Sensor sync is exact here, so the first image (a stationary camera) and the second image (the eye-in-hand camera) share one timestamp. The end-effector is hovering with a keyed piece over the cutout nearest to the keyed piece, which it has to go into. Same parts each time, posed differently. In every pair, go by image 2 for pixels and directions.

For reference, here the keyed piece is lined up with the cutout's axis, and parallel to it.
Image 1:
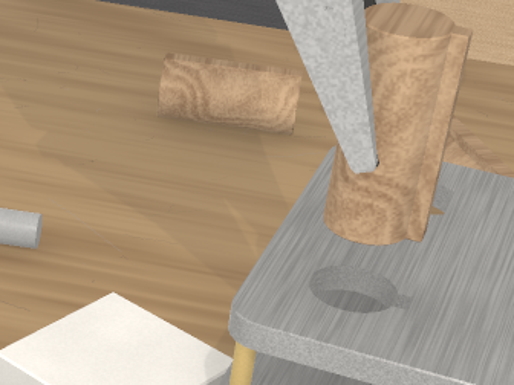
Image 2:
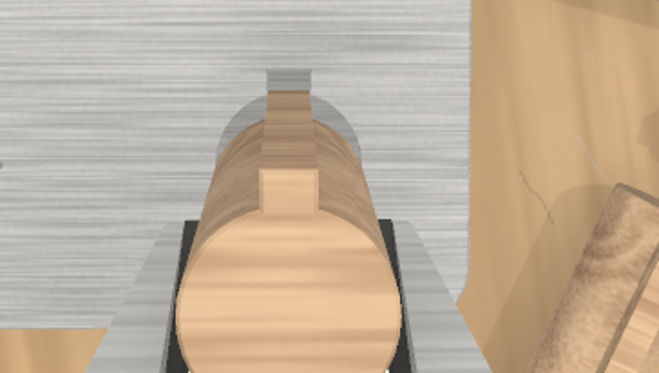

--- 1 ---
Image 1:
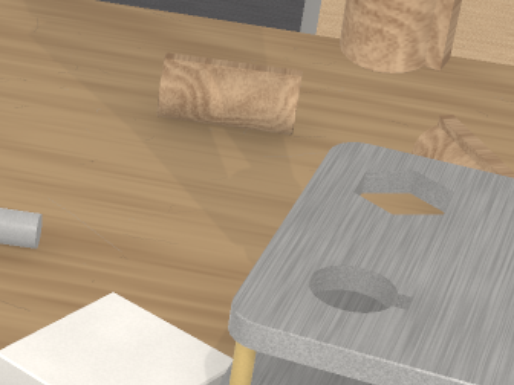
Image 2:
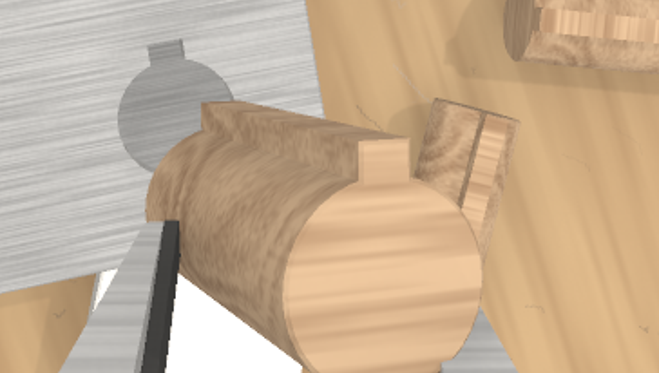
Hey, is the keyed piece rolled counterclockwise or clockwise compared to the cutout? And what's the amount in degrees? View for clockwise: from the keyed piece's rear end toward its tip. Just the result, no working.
Clockwise, 9.5 deg
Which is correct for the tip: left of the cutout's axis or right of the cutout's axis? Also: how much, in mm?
Right, 0.4 mm
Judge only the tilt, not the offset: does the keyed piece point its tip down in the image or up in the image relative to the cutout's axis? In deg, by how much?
Down, 2.1 deg
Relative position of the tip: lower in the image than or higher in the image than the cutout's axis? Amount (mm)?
Lower, 3.4 mm
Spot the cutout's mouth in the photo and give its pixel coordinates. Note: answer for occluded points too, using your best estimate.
(177, 118)
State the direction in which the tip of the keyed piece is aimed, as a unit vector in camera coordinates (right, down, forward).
[-0.37, 0.02, 0.93]
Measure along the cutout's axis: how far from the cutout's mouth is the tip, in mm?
59.2 mm
